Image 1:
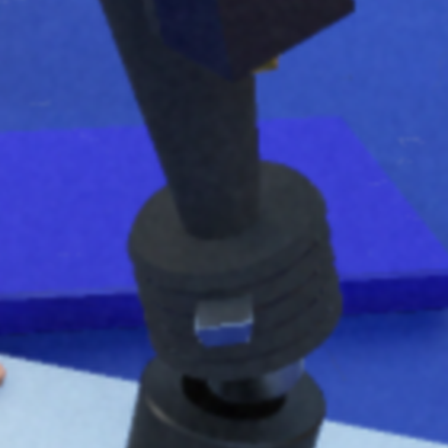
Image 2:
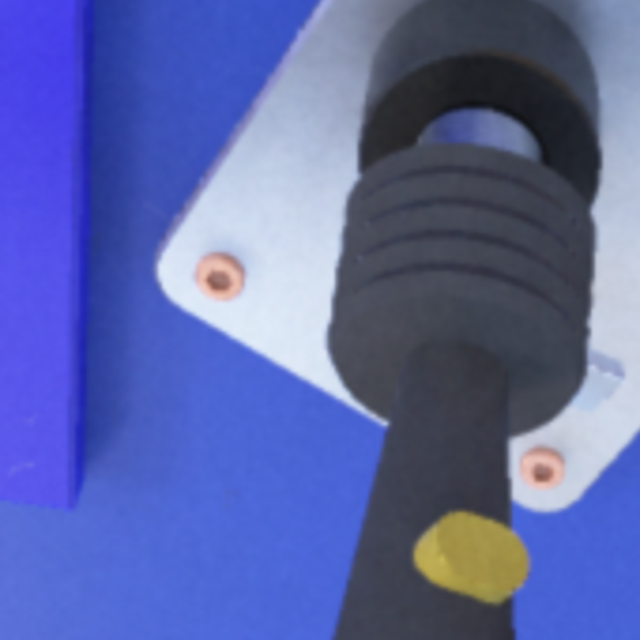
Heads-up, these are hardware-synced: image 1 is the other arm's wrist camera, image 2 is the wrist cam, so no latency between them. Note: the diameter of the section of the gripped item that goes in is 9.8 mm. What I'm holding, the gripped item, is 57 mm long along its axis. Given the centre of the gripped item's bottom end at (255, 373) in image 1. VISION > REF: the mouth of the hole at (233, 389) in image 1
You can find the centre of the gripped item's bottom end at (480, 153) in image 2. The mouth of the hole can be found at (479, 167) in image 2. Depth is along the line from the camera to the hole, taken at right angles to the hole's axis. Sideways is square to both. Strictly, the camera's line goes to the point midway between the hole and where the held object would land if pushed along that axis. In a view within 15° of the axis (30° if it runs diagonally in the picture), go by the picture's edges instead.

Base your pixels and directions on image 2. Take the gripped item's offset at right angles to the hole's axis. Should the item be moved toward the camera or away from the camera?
away from the camera

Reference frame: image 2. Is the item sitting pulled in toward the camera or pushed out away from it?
Pulled in toward the camera, 2.1 mm.

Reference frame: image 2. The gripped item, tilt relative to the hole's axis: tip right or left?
right

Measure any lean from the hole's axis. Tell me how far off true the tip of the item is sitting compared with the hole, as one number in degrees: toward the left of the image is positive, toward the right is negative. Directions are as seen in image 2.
-2°

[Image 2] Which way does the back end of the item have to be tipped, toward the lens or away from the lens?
Toward the lens

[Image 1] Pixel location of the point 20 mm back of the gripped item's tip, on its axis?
(223, 221)

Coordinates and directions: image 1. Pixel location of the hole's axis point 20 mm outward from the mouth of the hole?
(275, 224)

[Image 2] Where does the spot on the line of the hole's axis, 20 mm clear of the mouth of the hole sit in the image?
(471, 299)

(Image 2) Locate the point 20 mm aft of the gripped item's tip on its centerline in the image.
(456, 364)

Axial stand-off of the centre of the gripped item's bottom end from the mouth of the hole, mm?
1.9 mm

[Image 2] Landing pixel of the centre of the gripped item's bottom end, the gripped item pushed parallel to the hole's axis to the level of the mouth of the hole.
(480, 142)

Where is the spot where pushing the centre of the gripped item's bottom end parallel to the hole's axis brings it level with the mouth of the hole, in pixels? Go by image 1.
(252, 387)

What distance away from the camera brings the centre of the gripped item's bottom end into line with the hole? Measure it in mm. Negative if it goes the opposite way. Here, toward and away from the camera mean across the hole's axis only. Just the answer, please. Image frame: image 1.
-1.2
